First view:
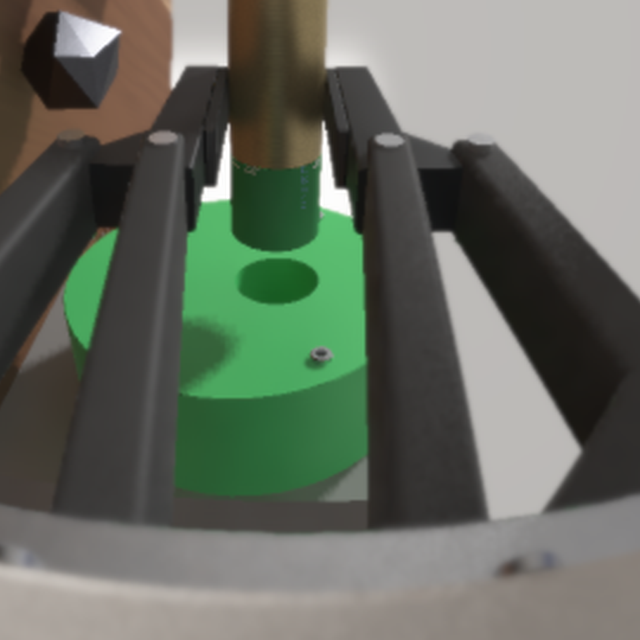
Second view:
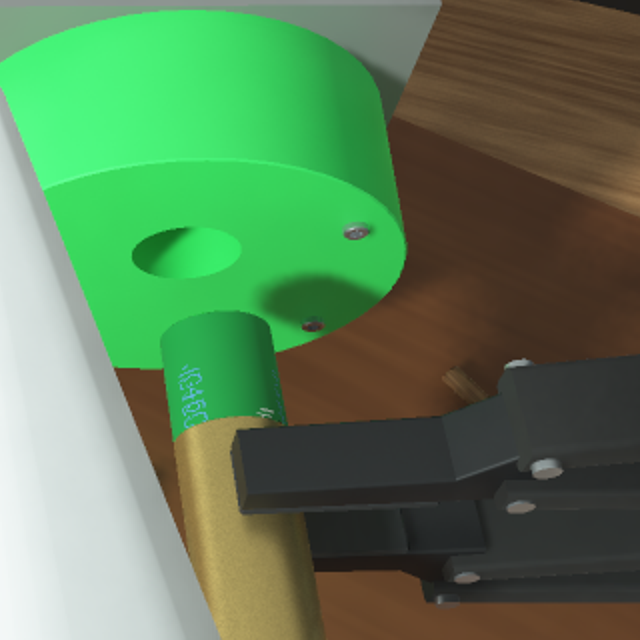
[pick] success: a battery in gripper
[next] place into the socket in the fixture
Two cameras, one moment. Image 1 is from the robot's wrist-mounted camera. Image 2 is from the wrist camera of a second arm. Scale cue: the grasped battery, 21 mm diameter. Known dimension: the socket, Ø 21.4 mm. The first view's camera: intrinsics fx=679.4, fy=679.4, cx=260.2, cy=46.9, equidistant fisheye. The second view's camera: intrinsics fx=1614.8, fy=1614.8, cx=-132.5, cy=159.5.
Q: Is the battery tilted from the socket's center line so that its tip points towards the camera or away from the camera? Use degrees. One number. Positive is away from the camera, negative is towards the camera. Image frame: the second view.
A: 1
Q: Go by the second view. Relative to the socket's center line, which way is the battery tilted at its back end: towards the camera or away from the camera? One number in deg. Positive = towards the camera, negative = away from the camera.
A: 1
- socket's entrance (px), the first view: (276, 280)
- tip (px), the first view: (275, 228)
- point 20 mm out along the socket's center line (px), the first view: (275, 212)
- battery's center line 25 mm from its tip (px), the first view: (276, 133)
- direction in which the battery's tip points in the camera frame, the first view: [0.00, 0.95, 0.30]
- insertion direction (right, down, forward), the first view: [0.03, 0.97, 0.26]
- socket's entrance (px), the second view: (186, 253)
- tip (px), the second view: (214, 335)
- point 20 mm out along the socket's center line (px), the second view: (194, 345)
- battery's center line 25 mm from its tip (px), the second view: (234, 457)
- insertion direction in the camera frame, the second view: [0.02, -0.85, 0.53]
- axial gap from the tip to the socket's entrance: 17.8 mm
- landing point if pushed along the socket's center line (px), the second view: (206, 253)
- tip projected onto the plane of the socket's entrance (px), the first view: (276, 288)
